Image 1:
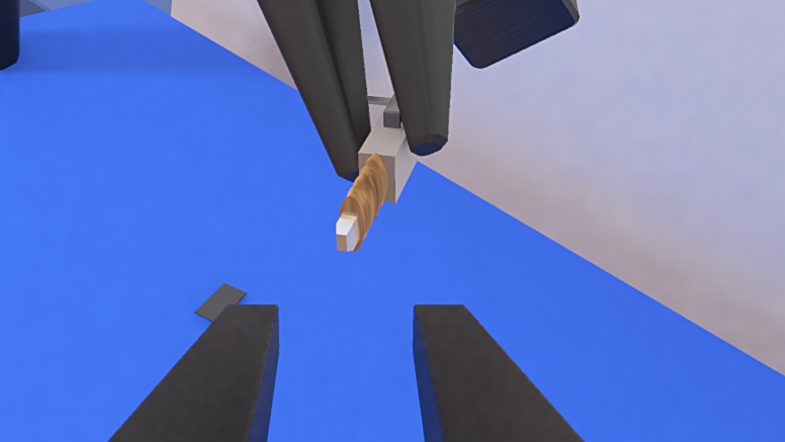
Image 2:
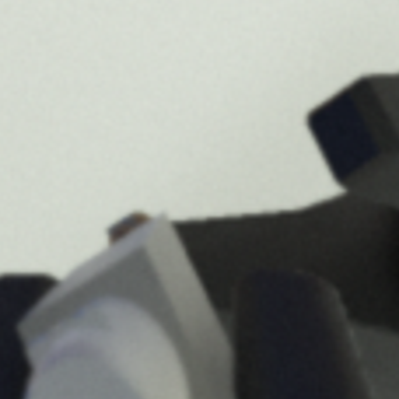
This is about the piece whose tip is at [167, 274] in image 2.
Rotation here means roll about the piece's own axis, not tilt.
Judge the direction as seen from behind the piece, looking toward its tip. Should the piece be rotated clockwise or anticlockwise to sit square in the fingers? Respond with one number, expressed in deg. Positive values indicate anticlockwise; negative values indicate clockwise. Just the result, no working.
-29
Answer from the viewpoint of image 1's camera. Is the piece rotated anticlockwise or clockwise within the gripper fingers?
Clockwise
